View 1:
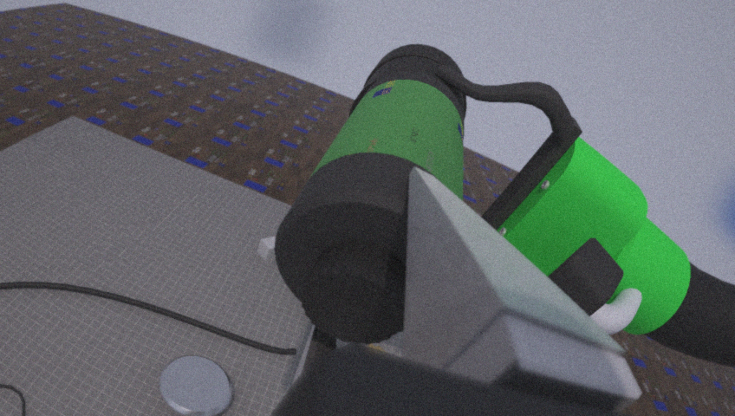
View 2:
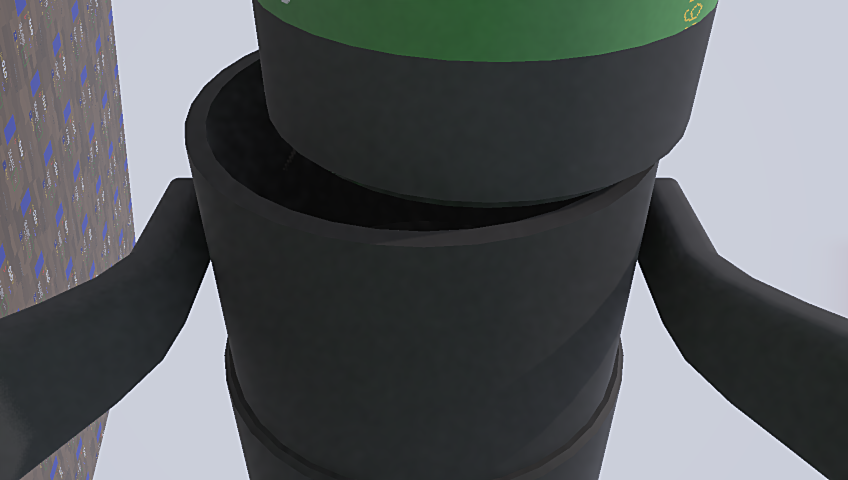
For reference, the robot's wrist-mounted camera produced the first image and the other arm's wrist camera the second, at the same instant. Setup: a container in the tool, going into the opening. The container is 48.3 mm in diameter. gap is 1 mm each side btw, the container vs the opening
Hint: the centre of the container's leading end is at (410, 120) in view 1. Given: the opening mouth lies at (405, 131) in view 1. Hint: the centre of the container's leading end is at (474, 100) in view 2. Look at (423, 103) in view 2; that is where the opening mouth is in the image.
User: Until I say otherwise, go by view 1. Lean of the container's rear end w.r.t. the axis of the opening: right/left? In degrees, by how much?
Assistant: 0°
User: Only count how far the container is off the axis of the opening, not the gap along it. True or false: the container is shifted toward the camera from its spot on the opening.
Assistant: True
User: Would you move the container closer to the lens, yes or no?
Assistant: No
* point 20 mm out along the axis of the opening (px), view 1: (399, 149)
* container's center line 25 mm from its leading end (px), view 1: (403, 143)
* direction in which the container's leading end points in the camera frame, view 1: [0.20, -0.55, 0.81]
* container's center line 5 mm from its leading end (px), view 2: (476, 61)
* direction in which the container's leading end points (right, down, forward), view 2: [0.00, 0.79, 0.61]
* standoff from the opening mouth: 0.02 cm
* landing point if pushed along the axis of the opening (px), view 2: (474, 101)
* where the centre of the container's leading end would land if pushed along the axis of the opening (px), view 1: (410, 120)
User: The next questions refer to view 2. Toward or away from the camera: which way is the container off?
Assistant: Away from the camera
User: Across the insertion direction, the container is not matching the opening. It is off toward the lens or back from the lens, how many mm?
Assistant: Back from the lens, 0.8 mm.
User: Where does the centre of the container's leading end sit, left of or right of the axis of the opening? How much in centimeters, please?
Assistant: 0.60 cm right
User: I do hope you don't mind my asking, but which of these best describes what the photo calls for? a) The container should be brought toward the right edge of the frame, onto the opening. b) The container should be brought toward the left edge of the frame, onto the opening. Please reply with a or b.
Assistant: b
